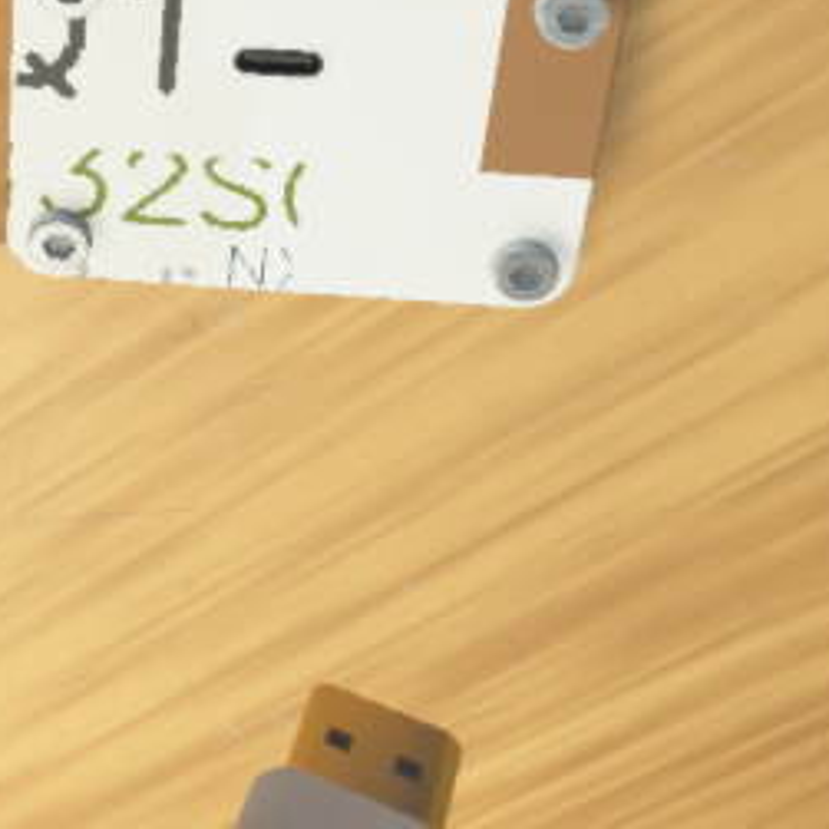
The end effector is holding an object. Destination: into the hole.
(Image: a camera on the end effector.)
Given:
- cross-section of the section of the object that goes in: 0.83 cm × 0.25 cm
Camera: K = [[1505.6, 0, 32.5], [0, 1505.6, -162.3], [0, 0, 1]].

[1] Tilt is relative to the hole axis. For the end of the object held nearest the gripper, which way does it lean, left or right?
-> left
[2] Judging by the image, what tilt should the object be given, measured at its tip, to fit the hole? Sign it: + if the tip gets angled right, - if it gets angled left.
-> -21°
